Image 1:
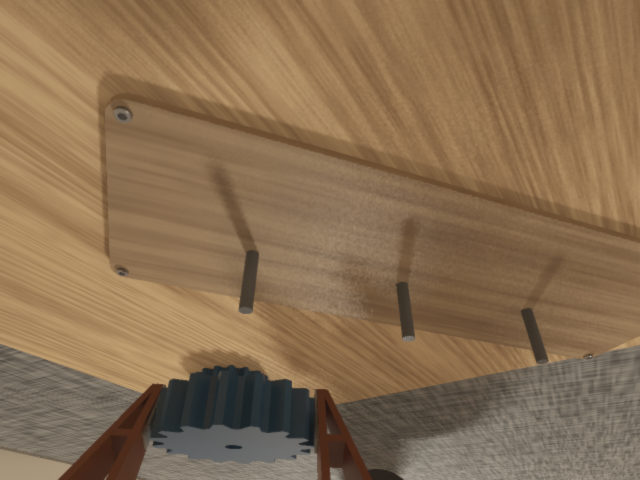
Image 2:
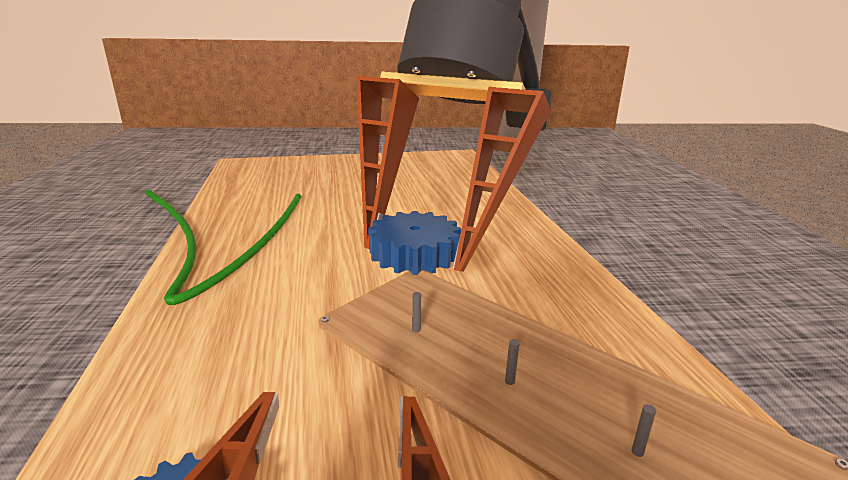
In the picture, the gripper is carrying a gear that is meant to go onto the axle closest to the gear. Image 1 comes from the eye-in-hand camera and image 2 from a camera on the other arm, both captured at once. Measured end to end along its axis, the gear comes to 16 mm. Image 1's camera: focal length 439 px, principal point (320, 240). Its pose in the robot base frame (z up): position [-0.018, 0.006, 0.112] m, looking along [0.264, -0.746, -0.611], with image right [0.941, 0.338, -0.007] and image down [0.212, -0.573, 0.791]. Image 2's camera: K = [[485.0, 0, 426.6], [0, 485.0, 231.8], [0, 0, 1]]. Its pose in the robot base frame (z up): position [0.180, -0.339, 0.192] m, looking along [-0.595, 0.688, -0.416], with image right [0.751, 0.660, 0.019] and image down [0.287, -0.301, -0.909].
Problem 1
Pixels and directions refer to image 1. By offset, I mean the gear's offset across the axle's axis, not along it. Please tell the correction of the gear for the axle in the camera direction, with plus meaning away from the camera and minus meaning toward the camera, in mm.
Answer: -5 mm
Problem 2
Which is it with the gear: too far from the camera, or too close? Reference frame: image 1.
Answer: Too far from the camera, 5 mm.
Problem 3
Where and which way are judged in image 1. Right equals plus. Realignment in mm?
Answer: -2 mm
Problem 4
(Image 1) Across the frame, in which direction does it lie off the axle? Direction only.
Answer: right
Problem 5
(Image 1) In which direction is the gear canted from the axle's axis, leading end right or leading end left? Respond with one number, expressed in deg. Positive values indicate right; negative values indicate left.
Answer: 0
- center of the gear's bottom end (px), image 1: (239, 398)
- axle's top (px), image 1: (245, 310)
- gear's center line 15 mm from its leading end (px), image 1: (233, 444)
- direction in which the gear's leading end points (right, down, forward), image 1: [0.01, -0.79, 0.61]
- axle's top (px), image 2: (416, 294)
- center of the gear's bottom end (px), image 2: (414, 252)
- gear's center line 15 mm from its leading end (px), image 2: (415, 229)
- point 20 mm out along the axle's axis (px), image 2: (417, 266)
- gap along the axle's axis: 32 mm
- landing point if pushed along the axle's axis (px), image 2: (414, 298)
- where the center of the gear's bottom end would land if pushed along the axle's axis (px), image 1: (248, 317)
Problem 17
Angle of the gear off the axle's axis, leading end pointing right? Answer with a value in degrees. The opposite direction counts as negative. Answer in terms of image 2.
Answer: 0
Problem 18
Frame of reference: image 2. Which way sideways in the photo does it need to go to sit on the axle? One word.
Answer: right
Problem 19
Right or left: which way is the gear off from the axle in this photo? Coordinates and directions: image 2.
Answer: It's off to the left.
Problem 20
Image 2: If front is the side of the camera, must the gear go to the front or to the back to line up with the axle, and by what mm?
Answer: To the back, 5 mm.
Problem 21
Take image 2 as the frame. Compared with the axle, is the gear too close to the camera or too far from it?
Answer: Too close
